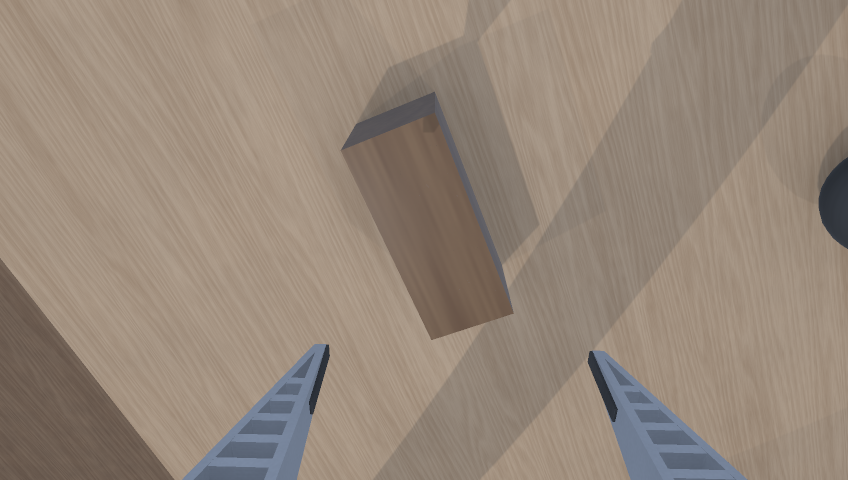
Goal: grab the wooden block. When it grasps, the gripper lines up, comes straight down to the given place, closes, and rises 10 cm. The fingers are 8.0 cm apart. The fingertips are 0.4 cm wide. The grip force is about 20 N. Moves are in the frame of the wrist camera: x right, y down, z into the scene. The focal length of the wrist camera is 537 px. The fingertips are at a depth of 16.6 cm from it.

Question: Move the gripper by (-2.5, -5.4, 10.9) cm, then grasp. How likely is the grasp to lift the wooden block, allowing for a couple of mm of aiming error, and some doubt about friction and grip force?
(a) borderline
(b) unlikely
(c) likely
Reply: a

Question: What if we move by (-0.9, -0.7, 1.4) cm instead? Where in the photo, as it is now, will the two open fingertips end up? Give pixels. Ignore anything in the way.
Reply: (309, 321) and (548, 327)

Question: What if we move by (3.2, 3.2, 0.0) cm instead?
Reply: (432, 454) and (692, 461)

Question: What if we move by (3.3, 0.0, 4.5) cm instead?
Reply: (434, 326) and (637, 331)

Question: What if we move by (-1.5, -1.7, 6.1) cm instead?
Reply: (319, 281) and (509, 285)

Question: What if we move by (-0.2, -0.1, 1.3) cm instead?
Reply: (330, 338) and (570, 343)

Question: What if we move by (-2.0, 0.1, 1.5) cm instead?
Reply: (277, 344) and (514, 350)

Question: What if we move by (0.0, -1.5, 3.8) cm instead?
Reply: (347, 289) and (557, 294)

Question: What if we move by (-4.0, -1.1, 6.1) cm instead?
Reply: (260, 294) and (449, 299)
